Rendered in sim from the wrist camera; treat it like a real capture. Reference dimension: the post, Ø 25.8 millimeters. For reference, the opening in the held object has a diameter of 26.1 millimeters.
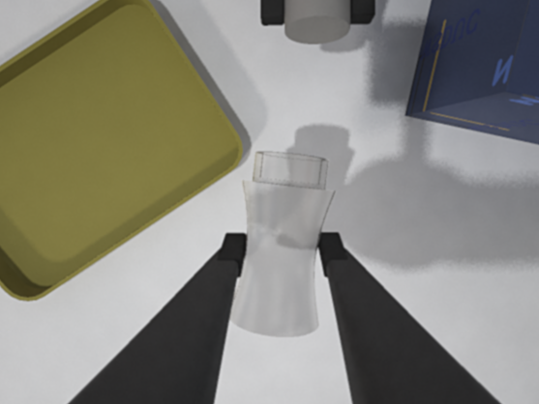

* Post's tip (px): (316, 31)
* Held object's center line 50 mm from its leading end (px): (278, 268)
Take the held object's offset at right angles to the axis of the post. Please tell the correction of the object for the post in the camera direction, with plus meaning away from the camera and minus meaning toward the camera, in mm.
-9 mm
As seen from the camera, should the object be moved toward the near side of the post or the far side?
near
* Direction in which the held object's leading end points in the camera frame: [0.12, -0.99, -0.08]
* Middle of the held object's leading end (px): (292, 156)
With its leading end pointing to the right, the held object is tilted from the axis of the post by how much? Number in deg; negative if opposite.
7
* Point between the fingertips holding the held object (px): (282, 240)
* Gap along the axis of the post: 49 mm
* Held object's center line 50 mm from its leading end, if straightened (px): (292, 269)
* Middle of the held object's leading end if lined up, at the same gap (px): (316, 154)
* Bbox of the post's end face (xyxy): [284, 15, 349, 44]
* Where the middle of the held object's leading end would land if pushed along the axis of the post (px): (292, 41)
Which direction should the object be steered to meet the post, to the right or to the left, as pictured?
It should be steered to the right.
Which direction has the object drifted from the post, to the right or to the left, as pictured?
It has drifted to the left.
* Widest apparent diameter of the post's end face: 65 px
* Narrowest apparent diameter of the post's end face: 28 px
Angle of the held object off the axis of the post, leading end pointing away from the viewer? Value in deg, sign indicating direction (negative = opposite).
0
